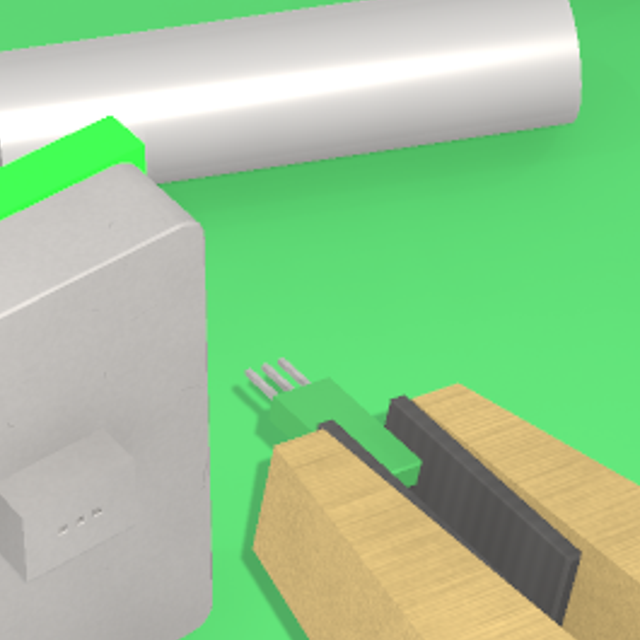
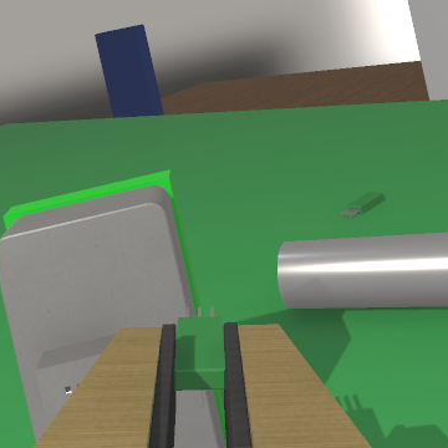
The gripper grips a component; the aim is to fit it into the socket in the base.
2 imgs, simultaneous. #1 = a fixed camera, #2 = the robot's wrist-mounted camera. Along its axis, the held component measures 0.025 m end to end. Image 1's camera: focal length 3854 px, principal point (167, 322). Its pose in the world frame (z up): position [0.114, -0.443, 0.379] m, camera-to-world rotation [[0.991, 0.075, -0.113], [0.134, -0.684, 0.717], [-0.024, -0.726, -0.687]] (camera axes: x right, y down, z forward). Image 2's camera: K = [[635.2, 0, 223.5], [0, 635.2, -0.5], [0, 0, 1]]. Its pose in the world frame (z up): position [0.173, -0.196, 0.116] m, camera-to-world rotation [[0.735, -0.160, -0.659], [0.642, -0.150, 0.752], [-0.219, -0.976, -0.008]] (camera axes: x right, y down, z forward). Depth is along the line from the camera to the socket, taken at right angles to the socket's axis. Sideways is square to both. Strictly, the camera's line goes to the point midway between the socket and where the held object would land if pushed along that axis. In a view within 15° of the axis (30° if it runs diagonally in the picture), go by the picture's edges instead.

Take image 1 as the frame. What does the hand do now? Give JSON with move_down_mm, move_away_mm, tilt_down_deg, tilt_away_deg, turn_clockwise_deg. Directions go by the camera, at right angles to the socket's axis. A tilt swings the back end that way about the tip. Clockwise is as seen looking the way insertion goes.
{"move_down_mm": 28.8, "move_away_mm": -4.9, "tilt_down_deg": 0, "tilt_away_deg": 0, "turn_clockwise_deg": -12}
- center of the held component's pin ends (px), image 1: (264, 366)
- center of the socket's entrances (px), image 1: (80, 520)
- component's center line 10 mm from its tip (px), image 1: (314, 412)
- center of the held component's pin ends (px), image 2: (199, 308)
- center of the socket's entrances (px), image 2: (80, 386)
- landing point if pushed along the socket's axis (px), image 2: (199, 308)
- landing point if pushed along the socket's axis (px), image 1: (263, 365)
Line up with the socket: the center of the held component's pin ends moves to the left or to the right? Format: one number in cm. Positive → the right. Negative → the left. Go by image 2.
-2.17
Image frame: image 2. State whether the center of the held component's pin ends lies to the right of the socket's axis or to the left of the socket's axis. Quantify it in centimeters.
right, 2.17 cm
